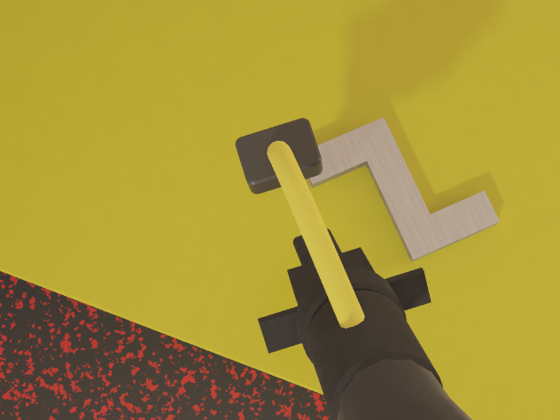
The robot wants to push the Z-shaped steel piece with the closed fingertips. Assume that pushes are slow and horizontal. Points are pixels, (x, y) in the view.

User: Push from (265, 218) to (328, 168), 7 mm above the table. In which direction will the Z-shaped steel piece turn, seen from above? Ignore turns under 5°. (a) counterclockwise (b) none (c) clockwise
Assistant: c
